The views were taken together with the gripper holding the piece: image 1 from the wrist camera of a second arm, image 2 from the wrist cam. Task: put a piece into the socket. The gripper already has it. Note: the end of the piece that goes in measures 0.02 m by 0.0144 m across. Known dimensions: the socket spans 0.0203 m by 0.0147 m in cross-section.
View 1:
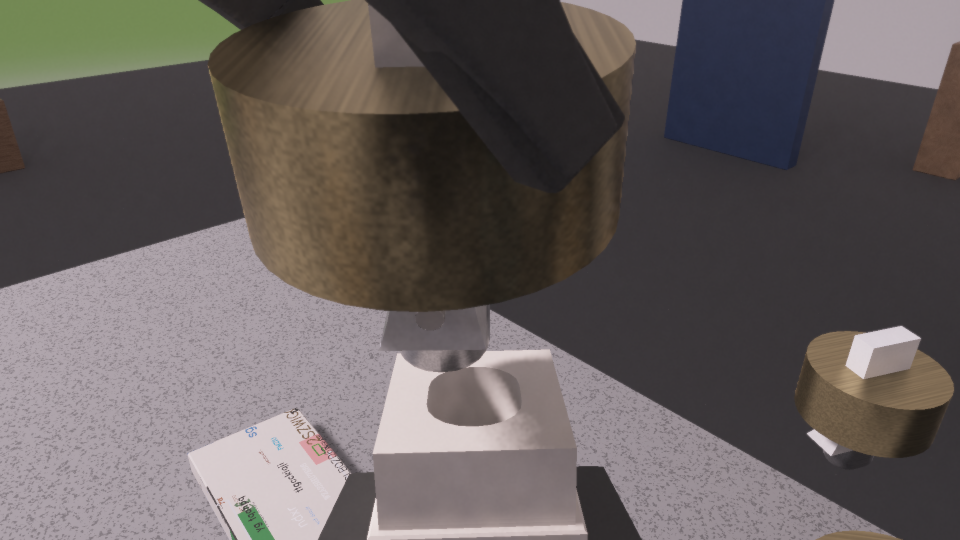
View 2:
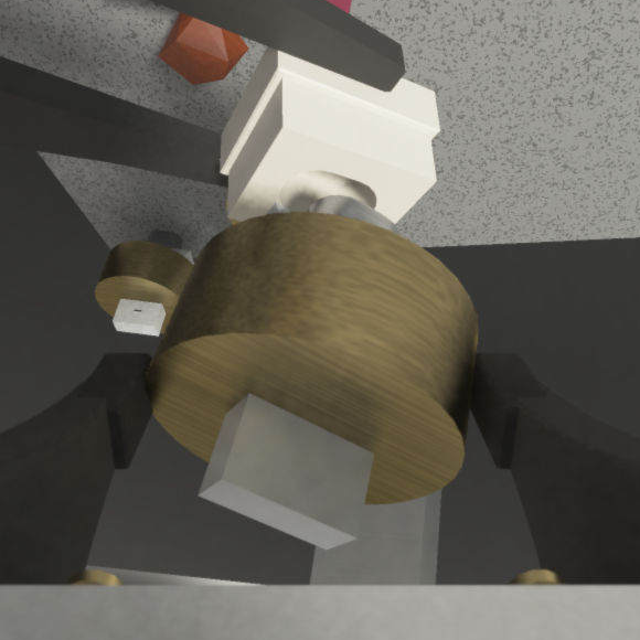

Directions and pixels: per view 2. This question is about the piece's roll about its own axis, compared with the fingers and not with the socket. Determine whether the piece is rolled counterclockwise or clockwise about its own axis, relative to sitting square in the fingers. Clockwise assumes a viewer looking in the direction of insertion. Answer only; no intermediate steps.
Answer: clockwise
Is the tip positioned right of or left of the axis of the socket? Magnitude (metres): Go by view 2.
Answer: 0.005 m right
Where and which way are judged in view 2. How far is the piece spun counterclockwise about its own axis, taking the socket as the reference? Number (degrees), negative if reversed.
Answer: -2
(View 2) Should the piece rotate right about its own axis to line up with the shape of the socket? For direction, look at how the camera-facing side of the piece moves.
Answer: no
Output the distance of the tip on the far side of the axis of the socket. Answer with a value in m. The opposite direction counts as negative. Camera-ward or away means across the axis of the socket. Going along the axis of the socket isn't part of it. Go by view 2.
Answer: -0.002
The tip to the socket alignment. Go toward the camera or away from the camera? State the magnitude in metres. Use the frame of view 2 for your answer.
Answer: 0.002 m away
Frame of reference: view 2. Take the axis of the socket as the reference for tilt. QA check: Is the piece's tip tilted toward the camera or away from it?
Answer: The tip is tilted 9° away from the camera.
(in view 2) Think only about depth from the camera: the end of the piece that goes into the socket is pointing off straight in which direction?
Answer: Away from the camera
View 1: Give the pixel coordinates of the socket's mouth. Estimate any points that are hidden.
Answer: (474, 394)
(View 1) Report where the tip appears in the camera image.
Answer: (444, 332)
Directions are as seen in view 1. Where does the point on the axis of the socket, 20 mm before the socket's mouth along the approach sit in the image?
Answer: (470, 273)
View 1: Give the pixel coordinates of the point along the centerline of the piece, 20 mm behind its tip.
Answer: (437, 221)
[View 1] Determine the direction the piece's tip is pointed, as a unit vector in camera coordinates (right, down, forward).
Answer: [0.03, 0.83, 0.55]
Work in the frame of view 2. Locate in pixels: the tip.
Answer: (354, 229)
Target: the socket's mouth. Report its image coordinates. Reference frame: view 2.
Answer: (328, 199)
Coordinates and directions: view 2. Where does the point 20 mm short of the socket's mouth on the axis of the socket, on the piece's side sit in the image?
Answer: (332, 283)
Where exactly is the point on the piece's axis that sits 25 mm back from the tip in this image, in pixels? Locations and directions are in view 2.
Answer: (327, 330)
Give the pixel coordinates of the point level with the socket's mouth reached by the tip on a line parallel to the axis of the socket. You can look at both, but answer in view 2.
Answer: (351, 190)
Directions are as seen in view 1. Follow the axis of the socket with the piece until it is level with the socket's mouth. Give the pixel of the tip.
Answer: (447, 386)
